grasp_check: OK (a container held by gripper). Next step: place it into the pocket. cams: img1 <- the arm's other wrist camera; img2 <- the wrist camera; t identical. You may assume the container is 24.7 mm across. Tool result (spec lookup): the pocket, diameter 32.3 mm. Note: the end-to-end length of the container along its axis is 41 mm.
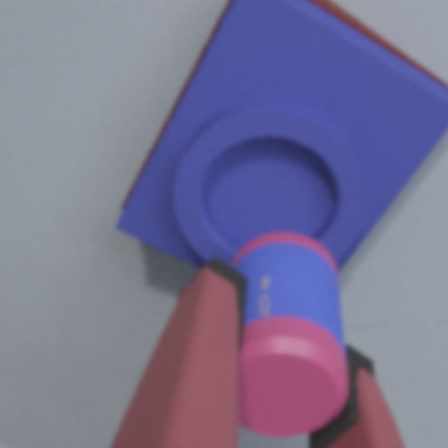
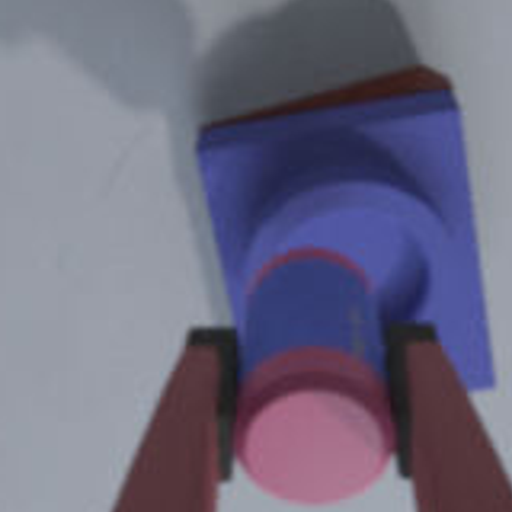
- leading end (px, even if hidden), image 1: [283, 274]
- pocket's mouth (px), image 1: [270, 203]
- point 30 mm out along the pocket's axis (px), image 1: [266, 271]
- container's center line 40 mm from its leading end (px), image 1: [281, 395]
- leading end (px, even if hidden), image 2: [310, 298]
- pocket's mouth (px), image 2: [352, 280]
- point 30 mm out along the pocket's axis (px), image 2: [362, 370]
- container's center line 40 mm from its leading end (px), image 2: [314, 447]
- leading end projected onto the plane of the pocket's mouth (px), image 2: [309, 257]
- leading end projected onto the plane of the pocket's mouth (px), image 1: [284, 240]
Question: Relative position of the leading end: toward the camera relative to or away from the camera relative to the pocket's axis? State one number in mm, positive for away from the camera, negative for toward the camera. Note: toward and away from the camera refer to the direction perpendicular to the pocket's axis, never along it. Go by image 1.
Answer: 10.1
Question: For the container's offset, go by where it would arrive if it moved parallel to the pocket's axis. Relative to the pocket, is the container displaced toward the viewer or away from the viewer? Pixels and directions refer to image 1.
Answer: Away from the viewer
